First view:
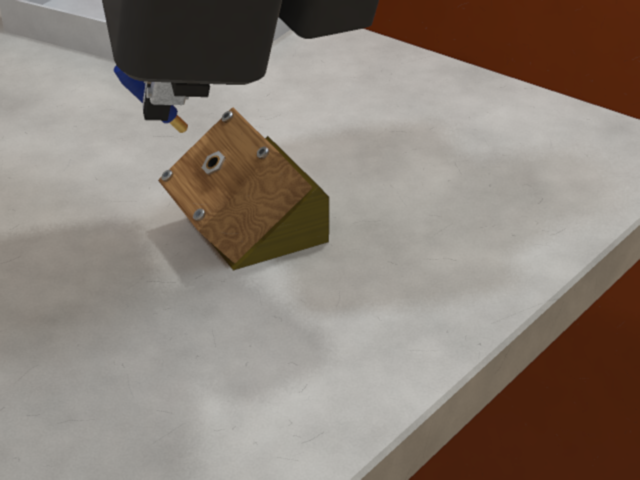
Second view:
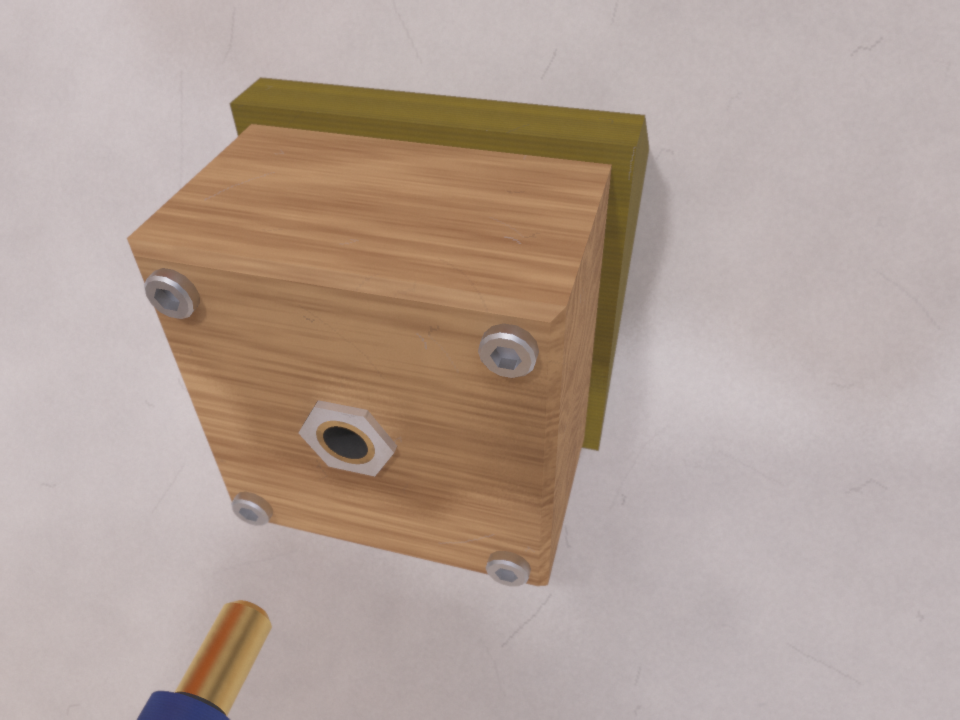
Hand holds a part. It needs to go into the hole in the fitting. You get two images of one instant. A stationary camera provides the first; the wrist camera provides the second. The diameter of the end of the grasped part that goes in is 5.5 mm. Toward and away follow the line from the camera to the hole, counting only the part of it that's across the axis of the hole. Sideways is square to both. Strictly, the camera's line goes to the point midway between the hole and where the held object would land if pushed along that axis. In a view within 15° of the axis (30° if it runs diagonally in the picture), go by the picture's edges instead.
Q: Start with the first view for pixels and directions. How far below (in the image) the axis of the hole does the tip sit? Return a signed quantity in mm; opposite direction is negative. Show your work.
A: Tip at [184, 129], hole at [212, 162]
Gap along the axis ≈ 25.3 mm
Pushed straight in, it lands at [215, 160]
Its miss has a component of 3.7 px toward the top of the picture
Scale that way ≈ 2.08 px/mm
Offset = 3.7 / 2.08 = 1.8 mm
Answer: -1.8
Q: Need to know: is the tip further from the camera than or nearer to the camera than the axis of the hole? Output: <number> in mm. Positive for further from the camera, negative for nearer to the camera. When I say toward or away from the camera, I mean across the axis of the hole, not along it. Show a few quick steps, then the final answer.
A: The first view: tip at [184, 129], hole at [212, 162]
The second view: tip at [251, 610], hole at [345, 442]
Let g be the gap along the axis, d the offset away from the first view's camera, and s the offset downward in the first view
s ≈ -1.8 mm
In the first view it looks 20.0 mm out along the axis: 0.81 g + 0.59 d = 20.0
In the second view it looks -0.3 mm across the axis (right is positive): -0.88 d + 0.47 s = -0.3
Solving: g = 25.1 mm, d = -0.6 mm
Answer: -0.6
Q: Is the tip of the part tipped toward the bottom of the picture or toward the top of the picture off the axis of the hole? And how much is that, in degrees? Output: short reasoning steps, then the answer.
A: Tip at [184, 129]
30 mm back along its center line: [143, 90]
If it were straight, that would be at [144, 90]
The difference has a component of 0.9 px toward the bottom of the picture
At about 2.23 px/mm, that's 0.9 / 2.23 = 0.4 mm
Its rear end leans asin(0.4 / 30) = 1° that way, so its tip points toward the top of the picture
Answer: up, 1°
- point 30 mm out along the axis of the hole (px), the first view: [175, 125]
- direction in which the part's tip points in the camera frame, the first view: [0.53, 0.51, 0.68]
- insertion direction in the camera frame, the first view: [0.52, 0.52, 0.68]
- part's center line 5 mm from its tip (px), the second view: [227, 655]
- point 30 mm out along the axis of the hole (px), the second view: [228, 659]
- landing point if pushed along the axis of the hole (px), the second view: [347, 434]
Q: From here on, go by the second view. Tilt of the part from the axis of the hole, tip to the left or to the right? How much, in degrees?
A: 0°
